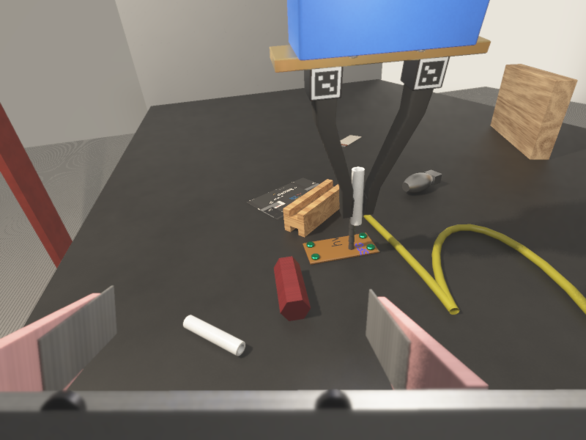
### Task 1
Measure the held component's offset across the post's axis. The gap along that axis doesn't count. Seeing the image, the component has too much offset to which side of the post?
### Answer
The right
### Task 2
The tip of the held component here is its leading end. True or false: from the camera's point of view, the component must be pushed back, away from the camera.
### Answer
True
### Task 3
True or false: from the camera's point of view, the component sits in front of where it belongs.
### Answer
True
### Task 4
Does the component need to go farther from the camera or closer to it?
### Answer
Farther from the camera, by 7.2 mm.
